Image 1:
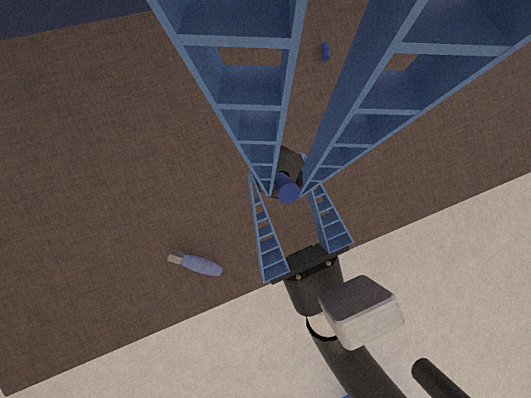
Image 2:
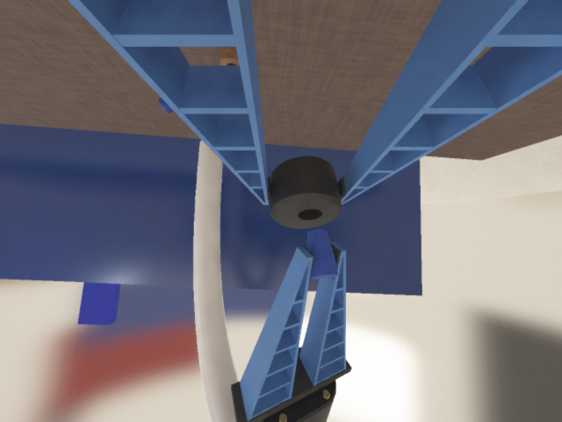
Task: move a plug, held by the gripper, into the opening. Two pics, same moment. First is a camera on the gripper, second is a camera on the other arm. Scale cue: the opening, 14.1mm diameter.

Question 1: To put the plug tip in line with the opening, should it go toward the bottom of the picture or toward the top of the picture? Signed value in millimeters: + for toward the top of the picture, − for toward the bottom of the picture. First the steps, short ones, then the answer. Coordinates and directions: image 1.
Tip at (279, 179), opening at (281, 179)
Gap along the axis ≈ 9.0 mm
Pushed straight in, it lands at (275, 175)
Its miss has a component of 4.1 px toward the top of the picture
Scale that way ≈ 1.19 px/mm
Offset = 4.1 / 1.19 = 3.4 mm
=> -3.4

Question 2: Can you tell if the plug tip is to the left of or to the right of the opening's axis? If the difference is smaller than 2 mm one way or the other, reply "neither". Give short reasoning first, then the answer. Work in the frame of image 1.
Tip at (279, 179), opening at (281, 179)
Gap along the axis ≈ 9.0 mm
Pushed straight in, it lands at (275, 175)
Its miss has a component of 6.2 px left
Scale that way ≈ 1.21 px/mm
Offset = 6.2 / 1.21 = 5.1 mm
=> Left

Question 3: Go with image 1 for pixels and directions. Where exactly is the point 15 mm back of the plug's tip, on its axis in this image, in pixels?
(284, 187)

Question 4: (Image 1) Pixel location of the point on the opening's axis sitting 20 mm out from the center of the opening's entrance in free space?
(290, 189)

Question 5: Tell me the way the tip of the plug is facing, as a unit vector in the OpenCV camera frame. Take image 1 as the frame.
[-0.18, -0.45, 0.87]

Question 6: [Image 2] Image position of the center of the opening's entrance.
(310, 214)

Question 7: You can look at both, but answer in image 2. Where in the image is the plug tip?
(316, 232)

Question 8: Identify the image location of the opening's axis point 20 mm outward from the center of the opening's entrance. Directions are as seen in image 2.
(313, 248)

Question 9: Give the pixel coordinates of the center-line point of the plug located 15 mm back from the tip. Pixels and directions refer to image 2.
(321, 258)

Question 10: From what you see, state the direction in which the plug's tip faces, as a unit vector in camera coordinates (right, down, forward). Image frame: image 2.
[-0.07, -0.88, 0.47]

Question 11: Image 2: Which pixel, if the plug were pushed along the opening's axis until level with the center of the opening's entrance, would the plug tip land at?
(315, 218)
